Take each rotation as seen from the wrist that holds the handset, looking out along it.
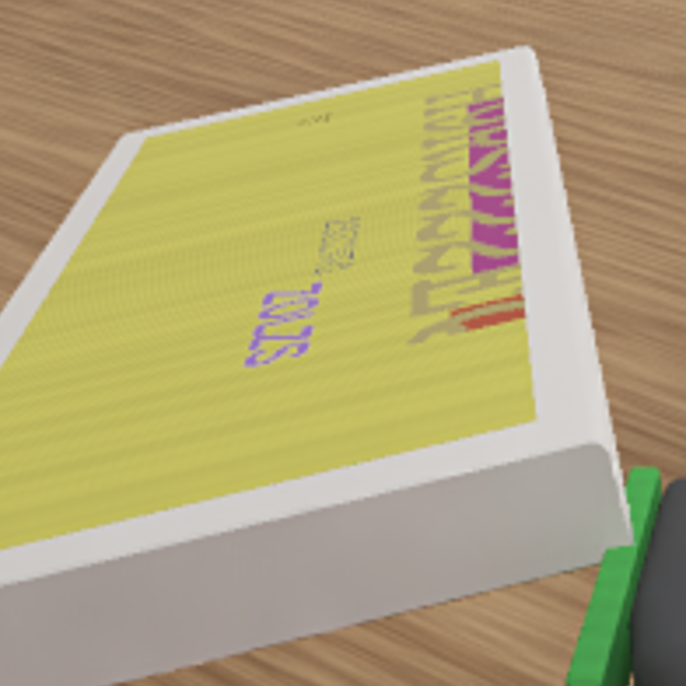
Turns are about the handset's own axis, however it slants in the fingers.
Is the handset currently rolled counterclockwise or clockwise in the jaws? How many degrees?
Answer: counterclockwise, 10°
